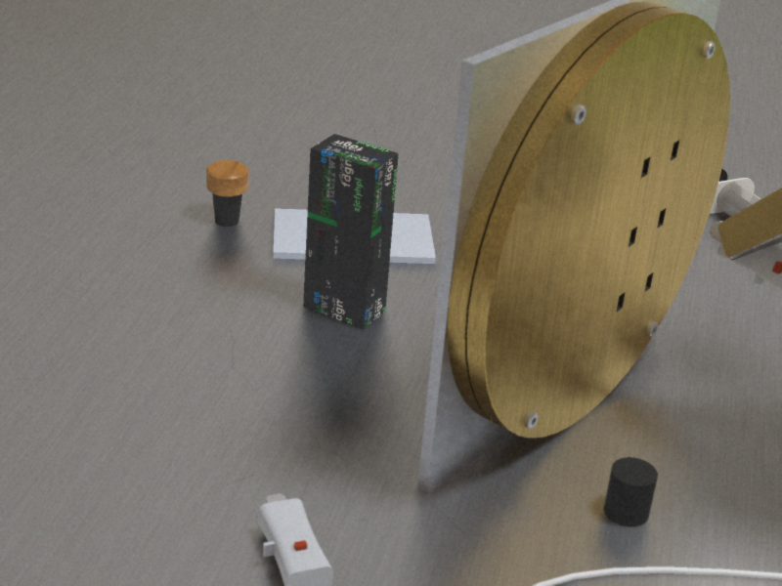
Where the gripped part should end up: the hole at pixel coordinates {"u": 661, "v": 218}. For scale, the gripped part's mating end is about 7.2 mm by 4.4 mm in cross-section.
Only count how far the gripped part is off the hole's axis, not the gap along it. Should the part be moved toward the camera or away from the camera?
away from the camera
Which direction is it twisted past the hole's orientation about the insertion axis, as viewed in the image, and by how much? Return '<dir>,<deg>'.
clockwise,17
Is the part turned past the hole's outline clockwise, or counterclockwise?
clockwise
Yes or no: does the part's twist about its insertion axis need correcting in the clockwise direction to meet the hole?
No
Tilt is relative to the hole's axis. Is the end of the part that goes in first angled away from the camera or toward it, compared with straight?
away
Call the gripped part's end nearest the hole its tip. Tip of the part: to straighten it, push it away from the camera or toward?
Toward
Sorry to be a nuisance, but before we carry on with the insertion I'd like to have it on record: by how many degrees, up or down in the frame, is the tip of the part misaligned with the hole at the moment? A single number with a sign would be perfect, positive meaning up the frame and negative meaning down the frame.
+7°
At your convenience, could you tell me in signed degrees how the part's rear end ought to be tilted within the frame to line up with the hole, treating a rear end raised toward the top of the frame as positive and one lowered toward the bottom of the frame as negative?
+7°
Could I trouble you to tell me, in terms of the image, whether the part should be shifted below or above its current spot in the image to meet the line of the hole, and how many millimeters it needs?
Below, 4.4 mm
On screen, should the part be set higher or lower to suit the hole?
lower
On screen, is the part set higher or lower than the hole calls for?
higher
